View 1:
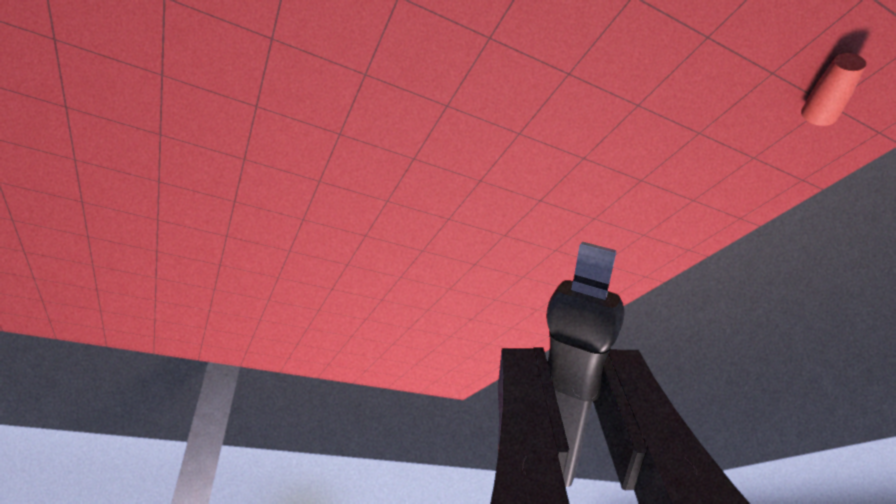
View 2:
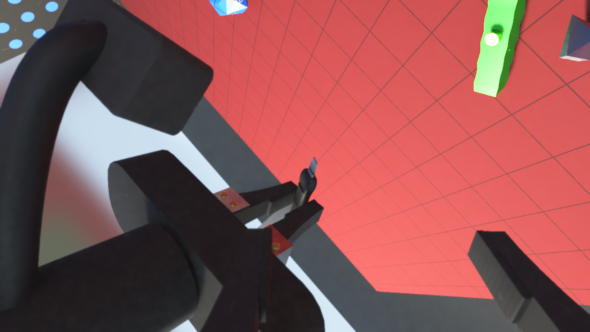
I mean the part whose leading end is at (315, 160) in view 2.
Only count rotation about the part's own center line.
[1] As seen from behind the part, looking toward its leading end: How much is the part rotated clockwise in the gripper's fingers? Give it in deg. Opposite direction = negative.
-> -29
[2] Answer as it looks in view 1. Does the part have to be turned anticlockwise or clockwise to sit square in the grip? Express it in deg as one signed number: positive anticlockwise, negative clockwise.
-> +29
